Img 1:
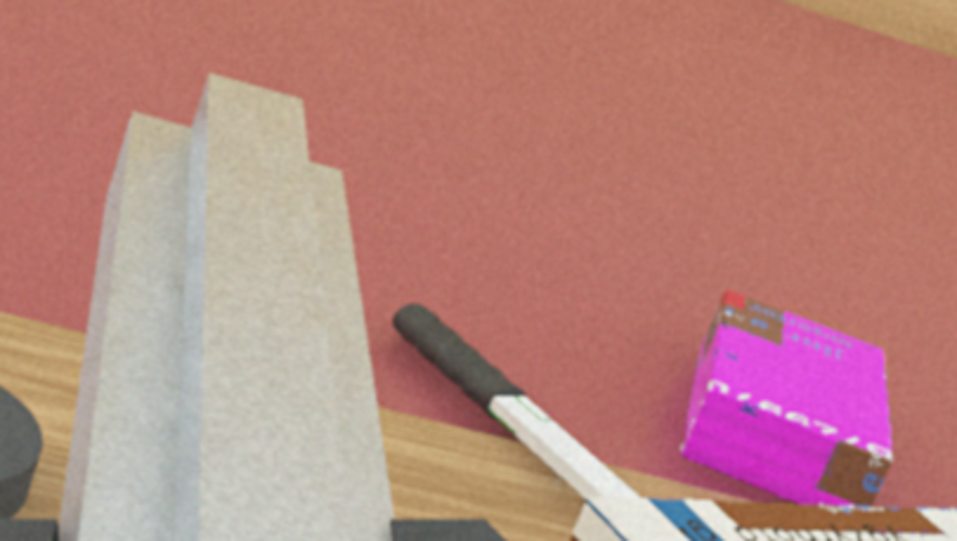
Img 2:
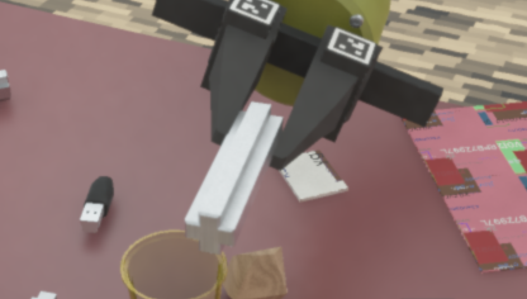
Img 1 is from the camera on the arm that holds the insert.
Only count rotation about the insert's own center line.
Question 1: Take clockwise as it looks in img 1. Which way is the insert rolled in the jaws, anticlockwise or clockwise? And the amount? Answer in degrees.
17 deg clockwise
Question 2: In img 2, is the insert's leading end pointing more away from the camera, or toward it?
toward
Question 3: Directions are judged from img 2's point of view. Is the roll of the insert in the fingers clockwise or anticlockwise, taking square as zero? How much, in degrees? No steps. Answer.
17 deg anticlockwise
